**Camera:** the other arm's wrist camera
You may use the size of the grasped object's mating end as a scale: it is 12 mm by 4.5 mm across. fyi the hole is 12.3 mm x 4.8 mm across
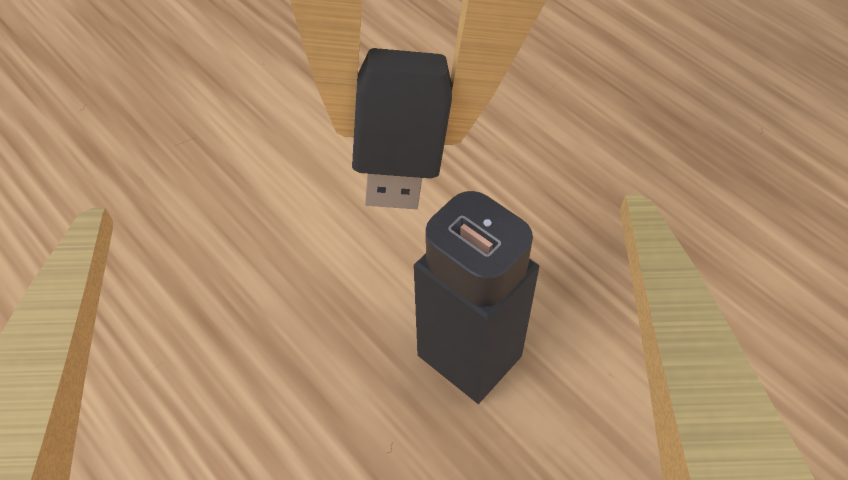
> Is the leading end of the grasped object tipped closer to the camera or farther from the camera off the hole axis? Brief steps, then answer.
If it were straight, the grasped object would be seen about 37° from end-on
It's seen about 44° from end-on
Its rear end leans 44 - 37 = 7° farther from the camera, so its leading end points closer to the camera
Answer: closer
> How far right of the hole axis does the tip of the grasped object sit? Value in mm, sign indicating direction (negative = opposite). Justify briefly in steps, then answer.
Leading end at (391, 201), hole at (474, 235)
Gap along the axis ≈ 22.8 mm
Pushed straight in, it lands at (395, 255)
Its miss has a component of 78.8 px left
Scale that way ≈ 3.94 px/mm
Offset = 78.8 / 3.94 = 20.0 mm
Answer: -20.0
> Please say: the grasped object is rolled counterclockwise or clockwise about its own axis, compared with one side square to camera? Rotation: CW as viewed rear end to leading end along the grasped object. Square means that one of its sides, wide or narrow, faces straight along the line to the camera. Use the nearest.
counterclockwise
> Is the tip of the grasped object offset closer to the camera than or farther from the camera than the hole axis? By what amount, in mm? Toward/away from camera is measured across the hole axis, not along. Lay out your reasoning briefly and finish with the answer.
Leading end at (391, 201), hole at (474, 235)
Gap along the axis ≈ 22.8 mm
Pushed straight in, it lands at (395, 255)
Its miss has a component of 19.5 px closer to the camera
Scale that way ≈ 3.28 px/mm
Offset = 19.5 / 3.28 = 5.9 mm
Answer: closer, 5.9 mm
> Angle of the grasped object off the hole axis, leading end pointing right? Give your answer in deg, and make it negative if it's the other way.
-7
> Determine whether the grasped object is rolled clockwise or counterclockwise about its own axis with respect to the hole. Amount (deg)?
counterclockwise, 41°
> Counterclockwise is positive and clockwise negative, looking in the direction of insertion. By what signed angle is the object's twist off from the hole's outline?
+41°
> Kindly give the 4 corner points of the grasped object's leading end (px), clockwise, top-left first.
(365, 192), (417, 196), (417, 210), (365, 206)
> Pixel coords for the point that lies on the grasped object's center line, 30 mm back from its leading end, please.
(403, 97)
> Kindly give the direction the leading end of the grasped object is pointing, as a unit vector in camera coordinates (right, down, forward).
[-0.11, 0.66, 0.74]
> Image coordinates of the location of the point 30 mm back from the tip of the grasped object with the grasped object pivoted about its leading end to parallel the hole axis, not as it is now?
(384, 110)
